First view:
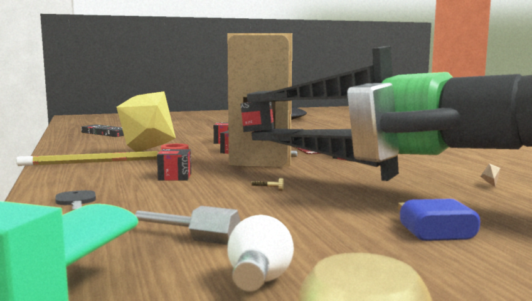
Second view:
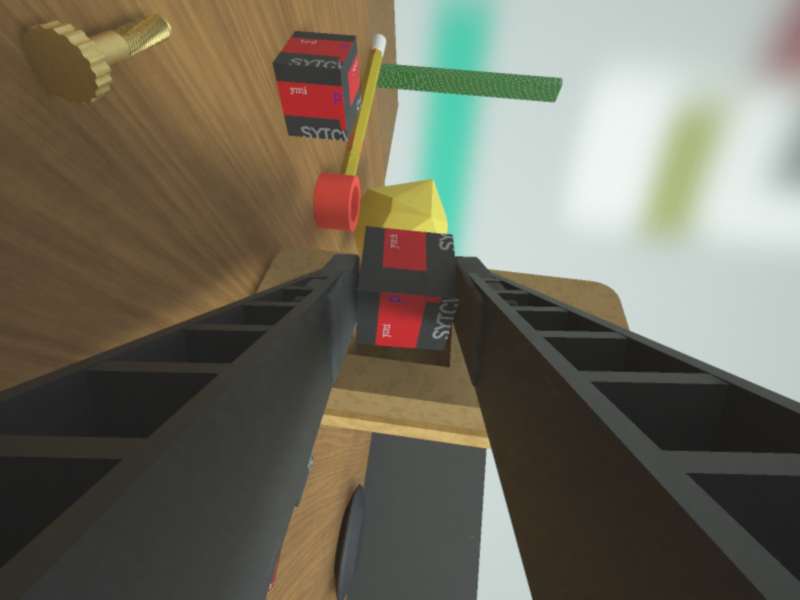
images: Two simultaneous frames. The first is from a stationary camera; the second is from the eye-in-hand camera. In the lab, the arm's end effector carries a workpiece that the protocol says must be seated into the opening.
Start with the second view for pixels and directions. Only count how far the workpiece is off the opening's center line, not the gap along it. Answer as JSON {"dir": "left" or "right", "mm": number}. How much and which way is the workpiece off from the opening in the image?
{"dir": "left", "mm": 1}
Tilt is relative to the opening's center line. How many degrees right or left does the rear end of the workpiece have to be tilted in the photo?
4° left.
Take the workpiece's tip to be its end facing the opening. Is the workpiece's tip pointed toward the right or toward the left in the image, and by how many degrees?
Toward the left, 4°
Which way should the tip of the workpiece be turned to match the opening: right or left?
Right
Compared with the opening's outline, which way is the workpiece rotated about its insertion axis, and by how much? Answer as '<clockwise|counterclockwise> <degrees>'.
counterclockwise 7
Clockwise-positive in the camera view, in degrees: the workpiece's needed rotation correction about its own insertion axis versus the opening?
7°
